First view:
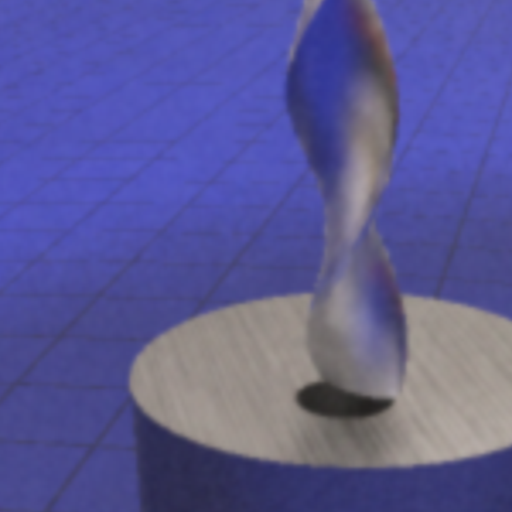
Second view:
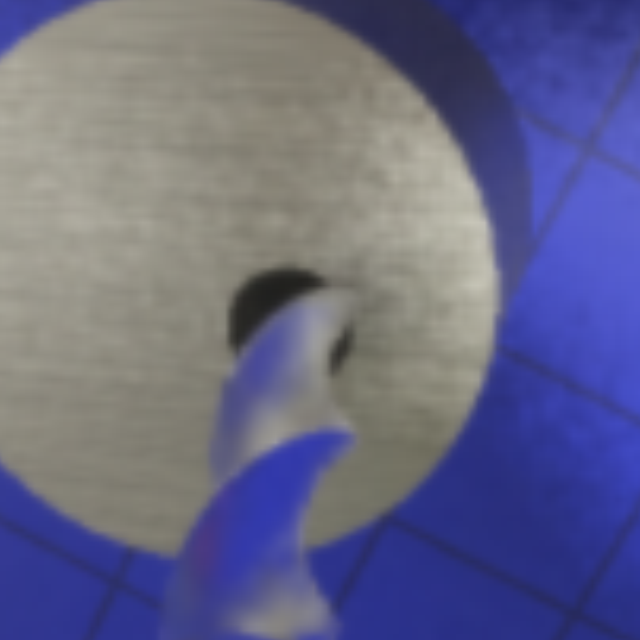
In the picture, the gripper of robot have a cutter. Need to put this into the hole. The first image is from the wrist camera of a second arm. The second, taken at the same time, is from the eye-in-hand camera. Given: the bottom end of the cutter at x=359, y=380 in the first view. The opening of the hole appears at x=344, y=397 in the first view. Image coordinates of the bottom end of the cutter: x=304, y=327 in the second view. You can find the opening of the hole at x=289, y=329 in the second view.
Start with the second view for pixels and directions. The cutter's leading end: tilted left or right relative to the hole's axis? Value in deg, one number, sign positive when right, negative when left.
-7.6
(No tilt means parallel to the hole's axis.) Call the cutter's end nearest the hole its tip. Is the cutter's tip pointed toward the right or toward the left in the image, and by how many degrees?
Toward the left, 7.6°
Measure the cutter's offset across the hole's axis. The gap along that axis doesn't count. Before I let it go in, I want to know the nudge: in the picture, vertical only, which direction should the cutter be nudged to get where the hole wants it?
Down
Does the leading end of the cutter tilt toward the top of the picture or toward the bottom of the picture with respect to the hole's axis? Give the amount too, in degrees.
5.5 deg up
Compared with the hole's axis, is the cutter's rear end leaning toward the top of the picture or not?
no
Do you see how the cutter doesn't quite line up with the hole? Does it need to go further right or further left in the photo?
It needs to go further left.
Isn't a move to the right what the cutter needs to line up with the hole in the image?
No
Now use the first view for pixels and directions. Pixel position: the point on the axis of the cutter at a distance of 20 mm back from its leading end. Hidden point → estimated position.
x=351, y=241
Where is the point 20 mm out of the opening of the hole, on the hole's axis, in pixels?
x=345, y=252
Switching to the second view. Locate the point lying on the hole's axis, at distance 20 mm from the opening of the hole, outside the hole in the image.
x=243, y=390
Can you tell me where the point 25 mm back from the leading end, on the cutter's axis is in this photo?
x=284, y=435
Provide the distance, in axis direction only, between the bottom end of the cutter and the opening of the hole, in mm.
3.3
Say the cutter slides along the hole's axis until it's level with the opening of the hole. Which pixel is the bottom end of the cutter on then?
x=311, y=318
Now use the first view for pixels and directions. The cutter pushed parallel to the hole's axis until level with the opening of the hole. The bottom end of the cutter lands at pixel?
x=358, y=403
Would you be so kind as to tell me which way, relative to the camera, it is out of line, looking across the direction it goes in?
Toward the camera
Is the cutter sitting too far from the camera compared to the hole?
No
